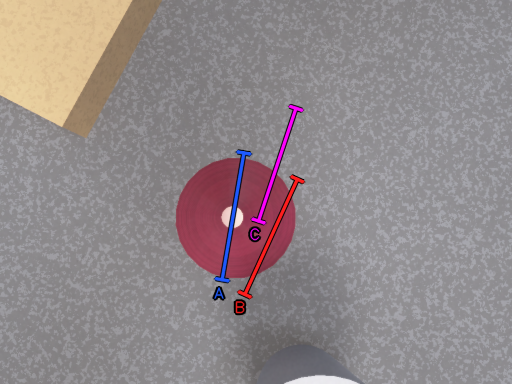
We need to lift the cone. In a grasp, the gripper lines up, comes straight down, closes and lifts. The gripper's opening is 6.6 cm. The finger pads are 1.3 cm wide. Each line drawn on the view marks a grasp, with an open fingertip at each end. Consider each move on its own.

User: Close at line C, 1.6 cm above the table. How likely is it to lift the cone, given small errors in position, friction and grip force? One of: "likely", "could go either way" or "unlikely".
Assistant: unlikely

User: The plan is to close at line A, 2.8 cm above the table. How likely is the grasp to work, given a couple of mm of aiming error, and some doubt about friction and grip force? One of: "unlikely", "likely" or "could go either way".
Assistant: unlikely

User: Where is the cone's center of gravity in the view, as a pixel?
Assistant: (234, 217)
